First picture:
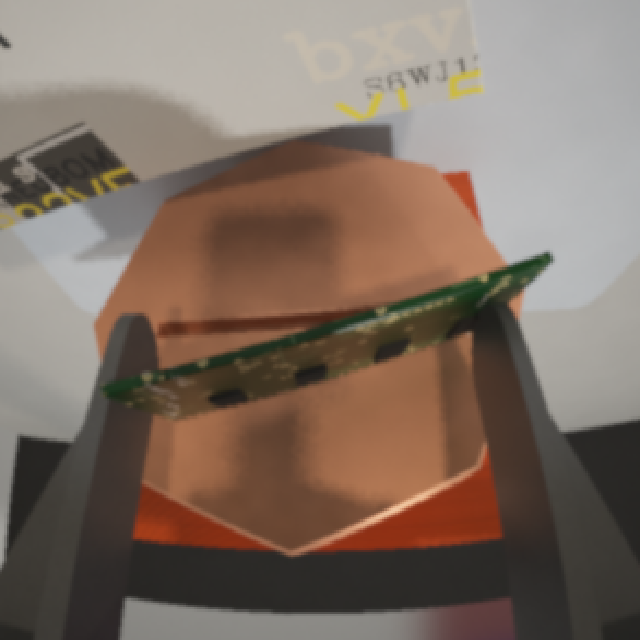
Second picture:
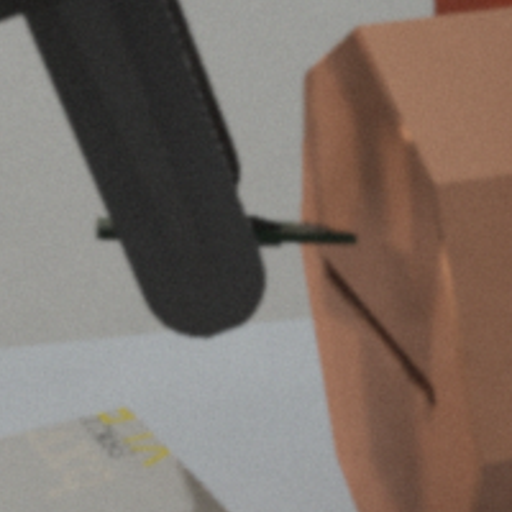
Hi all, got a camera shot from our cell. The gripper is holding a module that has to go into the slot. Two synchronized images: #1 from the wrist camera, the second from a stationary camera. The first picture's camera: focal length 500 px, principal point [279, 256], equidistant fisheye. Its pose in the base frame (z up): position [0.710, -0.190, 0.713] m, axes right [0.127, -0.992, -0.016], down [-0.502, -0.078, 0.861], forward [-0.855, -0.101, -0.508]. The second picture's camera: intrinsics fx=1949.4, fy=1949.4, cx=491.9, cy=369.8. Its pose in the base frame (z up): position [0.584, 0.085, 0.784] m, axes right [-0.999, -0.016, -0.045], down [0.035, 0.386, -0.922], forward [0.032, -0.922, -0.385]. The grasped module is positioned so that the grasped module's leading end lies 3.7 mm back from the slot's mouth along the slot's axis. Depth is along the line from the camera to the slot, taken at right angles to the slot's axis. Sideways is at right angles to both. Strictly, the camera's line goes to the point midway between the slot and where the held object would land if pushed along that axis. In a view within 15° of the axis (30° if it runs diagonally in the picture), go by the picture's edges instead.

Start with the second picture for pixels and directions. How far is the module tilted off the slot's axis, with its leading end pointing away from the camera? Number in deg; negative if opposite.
-6
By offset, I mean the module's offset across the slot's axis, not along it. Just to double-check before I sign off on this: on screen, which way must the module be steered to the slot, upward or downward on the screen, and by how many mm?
Downward, 16 mm
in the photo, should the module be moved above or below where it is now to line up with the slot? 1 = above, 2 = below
2
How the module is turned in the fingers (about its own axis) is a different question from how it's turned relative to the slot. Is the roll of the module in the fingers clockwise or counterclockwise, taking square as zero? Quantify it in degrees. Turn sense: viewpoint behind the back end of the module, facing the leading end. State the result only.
15 degrees counterclockwise
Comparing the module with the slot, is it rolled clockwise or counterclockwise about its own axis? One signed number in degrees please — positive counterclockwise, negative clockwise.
15
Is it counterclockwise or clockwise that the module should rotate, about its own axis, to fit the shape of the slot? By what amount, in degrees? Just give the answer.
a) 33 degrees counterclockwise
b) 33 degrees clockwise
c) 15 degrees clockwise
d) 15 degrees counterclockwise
c
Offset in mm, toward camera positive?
-3 mm
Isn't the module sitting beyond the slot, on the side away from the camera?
Yes
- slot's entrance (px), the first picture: [294, 320]
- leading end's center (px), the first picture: [332, 375]
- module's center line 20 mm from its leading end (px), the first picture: [335, 354]
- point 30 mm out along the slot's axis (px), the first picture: [258, 248]
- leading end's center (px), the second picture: [331, 232]
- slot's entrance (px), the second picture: [374, 327]
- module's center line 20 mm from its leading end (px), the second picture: [206, 229]
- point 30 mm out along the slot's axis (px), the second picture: [188, 357]
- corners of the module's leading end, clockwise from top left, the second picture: [311, 221], [356, 233], [356, 244], [311, 230]
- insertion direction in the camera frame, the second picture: [0.94, -0.16, 0.29]
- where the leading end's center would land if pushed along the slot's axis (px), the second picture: [354, 228]
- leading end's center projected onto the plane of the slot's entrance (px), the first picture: [334, 381]
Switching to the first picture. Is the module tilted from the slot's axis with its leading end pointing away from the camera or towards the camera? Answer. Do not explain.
away
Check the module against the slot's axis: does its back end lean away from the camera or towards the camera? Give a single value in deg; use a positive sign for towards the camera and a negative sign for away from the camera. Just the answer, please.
10
